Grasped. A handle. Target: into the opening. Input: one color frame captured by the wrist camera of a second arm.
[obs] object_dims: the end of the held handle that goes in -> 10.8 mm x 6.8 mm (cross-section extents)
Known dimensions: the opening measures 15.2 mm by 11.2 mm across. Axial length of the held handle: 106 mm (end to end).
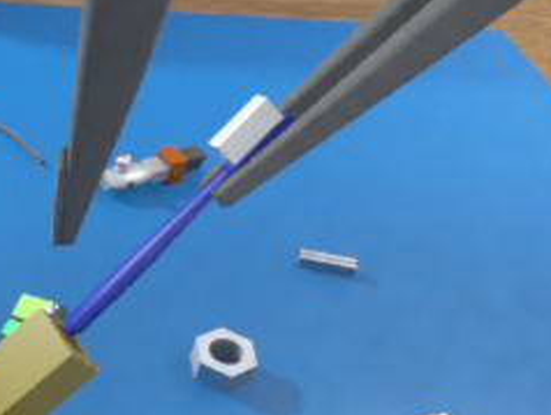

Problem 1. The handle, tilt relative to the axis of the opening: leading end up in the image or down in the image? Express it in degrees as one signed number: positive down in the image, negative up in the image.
4
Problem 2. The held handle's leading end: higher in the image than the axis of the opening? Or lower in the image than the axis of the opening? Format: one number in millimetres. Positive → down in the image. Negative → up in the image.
-2.6
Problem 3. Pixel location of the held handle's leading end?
[68, 331]
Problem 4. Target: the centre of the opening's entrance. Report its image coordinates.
[70, 338]
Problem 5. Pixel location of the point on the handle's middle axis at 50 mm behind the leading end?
[165, 235]
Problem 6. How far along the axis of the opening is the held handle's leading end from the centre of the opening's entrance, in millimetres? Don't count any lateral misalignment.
1.7 mm
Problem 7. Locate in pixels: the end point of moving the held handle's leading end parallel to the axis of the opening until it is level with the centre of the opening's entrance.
[65, 334]
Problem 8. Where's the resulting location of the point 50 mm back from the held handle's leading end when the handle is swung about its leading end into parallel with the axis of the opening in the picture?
[171, 242]
